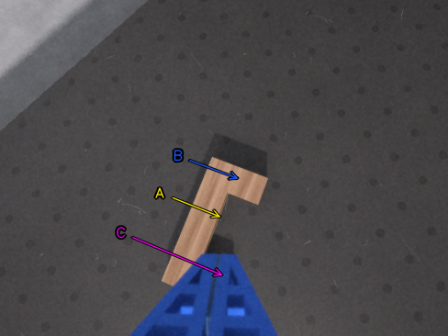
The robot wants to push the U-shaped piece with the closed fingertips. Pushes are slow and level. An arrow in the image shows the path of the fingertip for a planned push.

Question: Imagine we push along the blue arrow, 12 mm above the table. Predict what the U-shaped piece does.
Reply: It slides, and turns clockwise by about 25° (seen from above).
